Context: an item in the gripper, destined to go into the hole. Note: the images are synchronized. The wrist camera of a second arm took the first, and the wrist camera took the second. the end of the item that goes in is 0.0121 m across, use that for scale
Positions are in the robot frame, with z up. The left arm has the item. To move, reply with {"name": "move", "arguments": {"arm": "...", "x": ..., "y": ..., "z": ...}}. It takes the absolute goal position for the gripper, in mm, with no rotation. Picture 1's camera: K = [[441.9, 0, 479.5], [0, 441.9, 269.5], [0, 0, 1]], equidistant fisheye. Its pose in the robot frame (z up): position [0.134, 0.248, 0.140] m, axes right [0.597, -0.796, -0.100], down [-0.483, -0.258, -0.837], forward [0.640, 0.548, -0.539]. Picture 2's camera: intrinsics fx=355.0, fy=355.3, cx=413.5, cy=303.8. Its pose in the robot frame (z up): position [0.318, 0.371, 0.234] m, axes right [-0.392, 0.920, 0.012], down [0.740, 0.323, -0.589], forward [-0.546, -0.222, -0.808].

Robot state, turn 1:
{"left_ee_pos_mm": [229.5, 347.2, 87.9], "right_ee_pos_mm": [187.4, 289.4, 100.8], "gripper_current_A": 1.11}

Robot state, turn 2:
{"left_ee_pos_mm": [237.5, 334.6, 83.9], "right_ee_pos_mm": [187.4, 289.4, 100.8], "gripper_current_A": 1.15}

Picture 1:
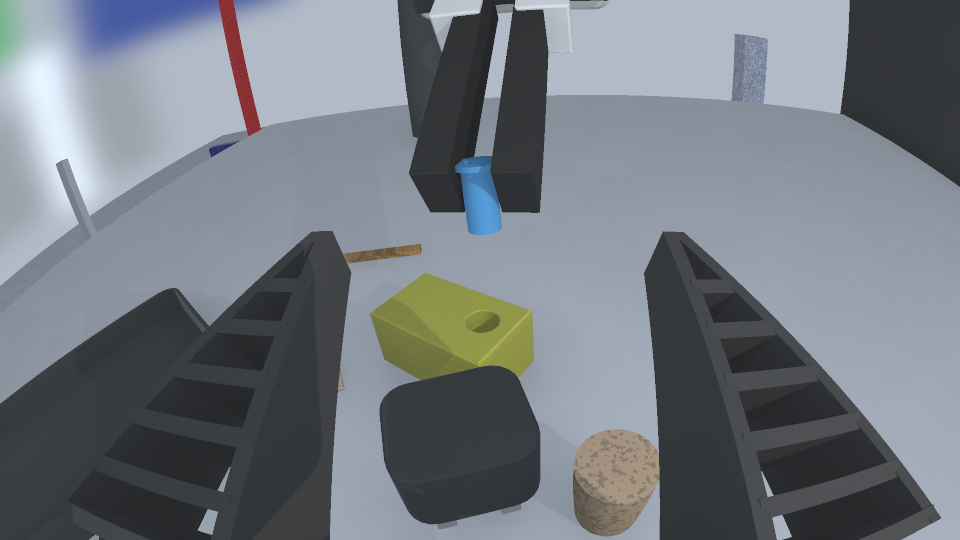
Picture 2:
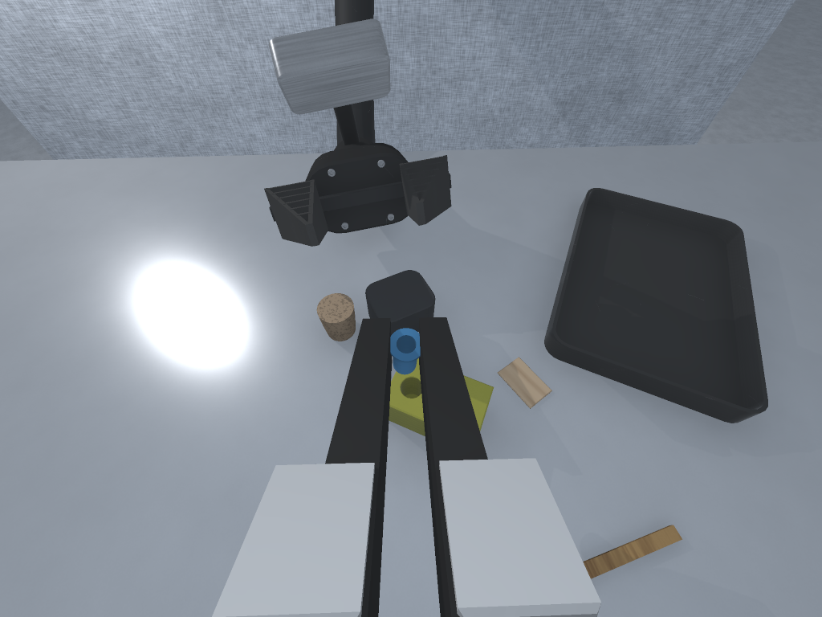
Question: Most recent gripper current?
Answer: 1.15 A
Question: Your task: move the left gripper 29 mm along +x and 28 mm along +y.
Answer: {"name": "move", "arguments": {"arm": "left", "x": 266.5, "y": 362.6, "z": 83.9}}
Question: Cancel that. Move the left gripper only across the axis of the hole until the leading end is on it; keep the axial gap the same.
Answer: {"name": "move", "arguments": {"arm": "left", "x": 232.6, "y": 336.8, "z": 83.9}}
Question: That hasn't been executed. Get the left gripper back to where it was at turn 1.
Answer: {"name": "move", "arguments": {"arm": "left", "x": 229.5, "y": 347.2, "z": 87.9}}
